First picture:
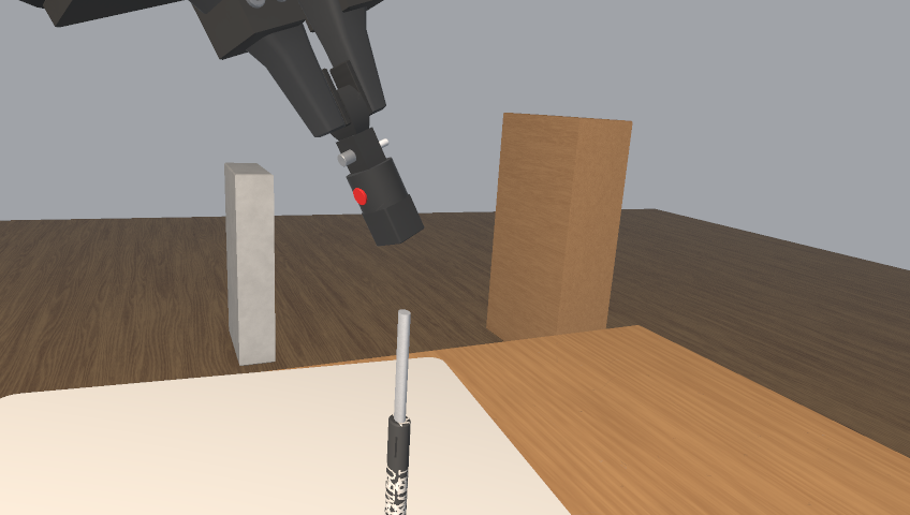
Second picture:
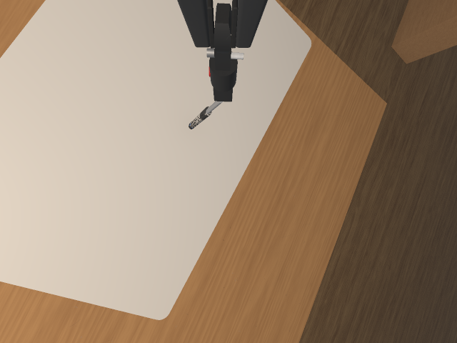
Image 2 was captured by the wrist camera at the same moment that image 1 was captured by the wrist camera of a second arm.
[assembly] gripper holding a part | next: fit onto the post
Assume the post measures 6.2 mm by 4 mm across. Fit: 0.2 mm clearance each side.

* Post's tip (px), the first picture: [404, 312]
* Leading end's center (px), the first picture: [400, 237]
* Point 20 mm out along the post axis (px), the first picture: [406, 257]
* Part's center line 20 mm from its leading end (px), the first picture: [375, 181]
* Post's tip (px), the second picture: [221, 99]
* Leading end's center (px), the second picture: [223, 92]
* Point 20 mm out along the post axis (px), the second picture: [230, 91]
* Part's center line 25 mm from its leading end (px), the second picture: [223, 62]
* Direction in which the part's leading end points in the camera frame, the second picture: [-0.02, 0.24, 0.97]
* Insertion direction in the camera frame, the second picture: [-0.36, -0.06, 0.93]
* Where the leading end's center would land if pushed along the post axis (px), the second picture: [211, 104]
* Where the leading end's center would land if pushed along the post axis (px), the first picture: [397, 321]

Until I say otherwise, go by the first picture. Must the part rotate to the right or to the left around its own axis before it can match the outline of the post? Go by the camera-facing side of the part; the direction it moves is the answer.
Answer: Left

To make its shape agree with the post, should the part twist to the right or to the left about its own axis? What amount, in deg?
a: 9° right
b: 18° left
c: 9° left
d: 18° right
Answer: b

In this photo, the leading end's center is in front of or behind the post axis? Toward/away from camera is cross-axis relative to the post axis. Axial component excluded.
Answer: In front

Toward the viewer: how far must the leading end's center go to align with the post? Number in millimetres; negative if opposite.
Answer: -10

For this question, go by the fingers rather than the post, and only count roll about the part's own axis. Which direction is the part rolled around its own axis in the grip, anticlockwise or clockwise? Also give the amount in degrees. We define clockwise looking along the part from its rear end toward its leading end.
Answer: 3° clockwise

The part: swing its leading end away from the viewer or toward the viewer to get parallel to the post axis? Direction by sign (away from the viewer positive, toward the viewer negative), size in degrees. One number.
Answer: -2

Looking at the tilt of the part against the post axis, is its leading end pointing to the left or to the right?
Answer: Right

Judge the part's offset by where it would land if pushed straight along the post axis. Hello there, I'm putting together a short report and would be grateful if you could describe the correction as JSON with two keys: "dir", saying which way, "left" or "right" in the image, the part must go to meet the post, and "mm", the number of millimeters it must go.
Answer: {"dir": "right", "mm": 2}

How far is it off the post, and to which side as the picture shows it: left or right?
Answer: 2 mm to the left
